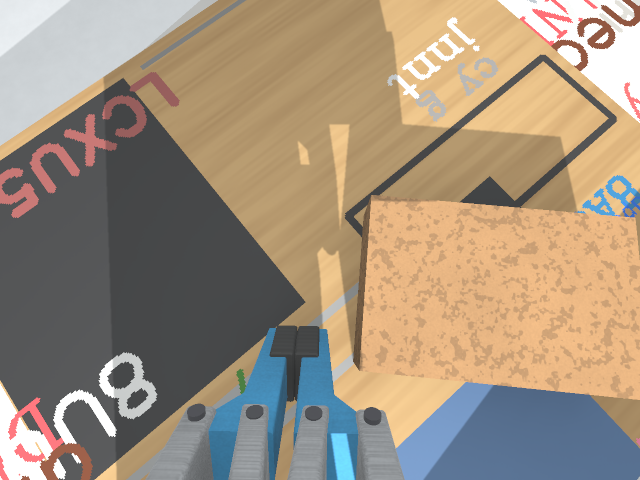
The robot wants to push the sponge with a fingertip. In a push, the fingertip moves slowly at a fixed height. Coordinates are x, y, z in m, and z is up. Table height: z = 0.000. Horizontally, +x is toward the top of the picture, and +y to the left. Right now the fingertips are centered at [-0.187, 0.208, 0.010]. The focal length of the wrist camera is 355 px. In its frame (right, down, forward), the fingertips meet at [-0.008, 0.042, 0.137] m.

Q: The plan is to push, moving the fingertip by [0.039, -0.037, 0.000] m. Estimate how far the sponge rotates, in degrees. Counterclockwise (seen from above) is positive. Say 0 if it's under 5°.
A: -15
